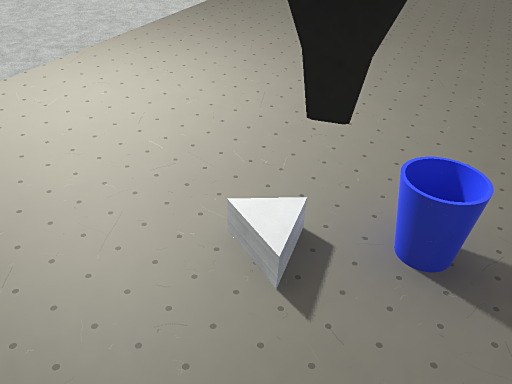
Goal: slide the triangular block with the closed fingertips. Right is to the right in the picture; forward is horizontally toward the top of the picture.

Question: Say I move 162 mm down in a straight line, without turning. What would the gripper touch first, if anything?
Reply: Nothing
